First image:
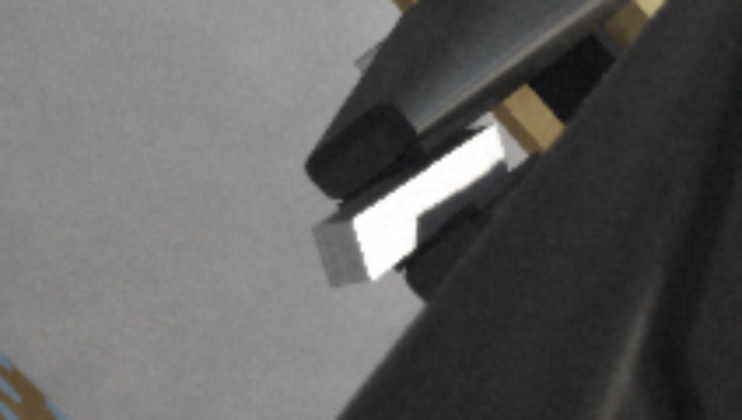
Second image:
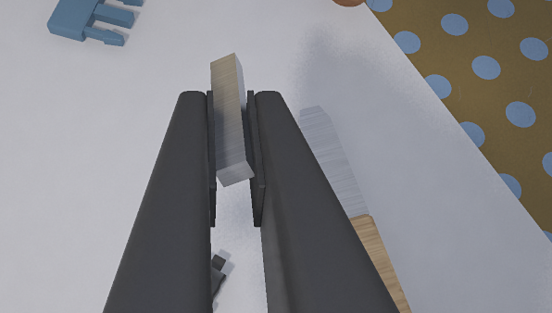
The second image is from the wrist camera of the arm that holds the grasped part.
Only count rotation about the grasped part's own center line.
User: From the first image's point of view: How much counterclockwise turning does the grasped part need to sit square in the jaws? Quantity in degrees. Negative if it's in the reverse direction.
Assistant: 26
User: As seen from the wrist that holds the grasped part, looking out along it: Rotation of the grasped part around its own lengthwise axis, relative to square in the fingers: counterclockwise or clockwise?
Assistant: Counterclockwise
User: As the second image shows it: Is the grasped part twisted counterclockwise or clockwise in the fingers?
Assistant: Counterclockwise
